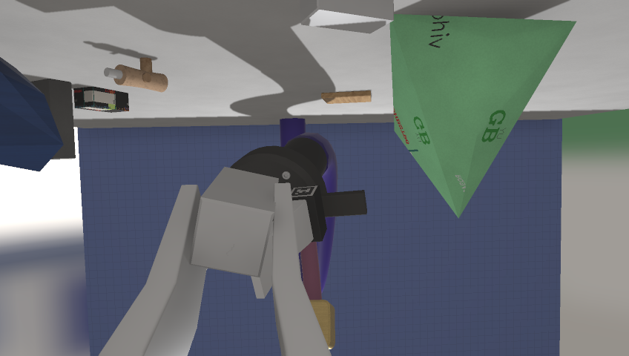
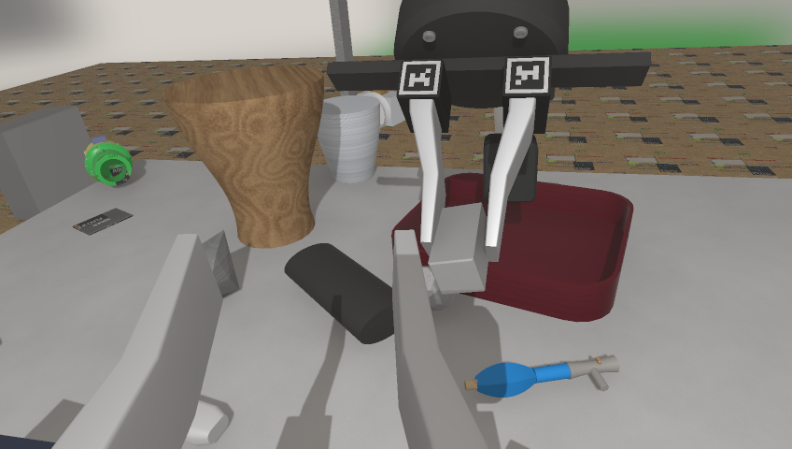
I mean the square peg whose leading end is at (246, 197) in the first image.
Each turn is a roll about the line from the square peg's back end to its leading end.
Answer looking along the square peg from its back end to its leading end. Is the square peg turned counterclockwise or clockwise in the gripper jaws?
Clockwise
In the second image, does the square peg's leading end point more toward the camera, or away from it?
Toward
